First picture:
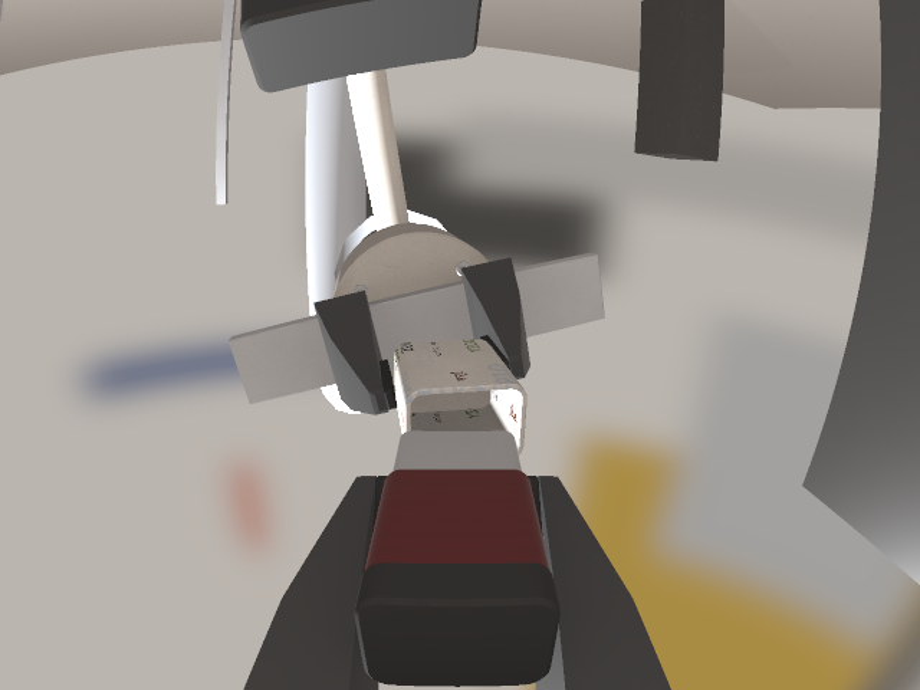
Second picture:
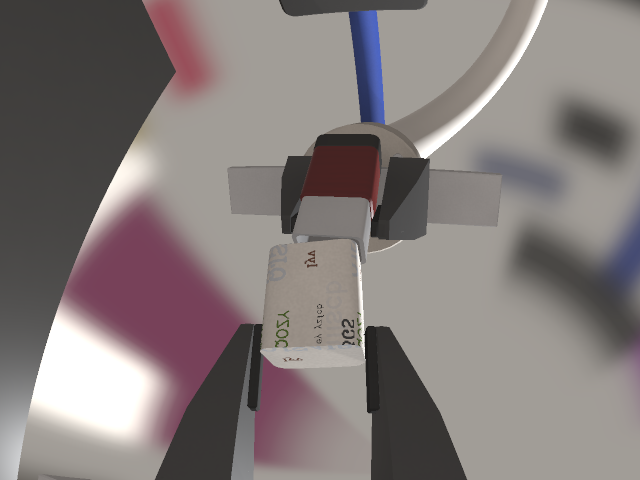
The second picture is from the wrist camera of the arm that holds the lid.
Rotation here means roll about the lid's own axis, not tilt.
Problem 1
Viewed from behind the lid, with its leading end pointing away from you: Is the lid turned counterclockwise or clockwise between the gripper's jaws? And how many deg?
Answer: 11° counterclockwise
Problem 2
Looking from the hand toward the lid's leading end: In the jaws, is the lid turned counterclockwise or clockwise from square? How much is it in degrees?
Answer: 11° counterclockwise
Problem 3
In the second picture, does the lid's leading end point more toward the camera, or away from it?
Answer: away
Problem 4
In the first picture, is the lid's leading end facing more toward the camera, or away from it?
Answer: toward
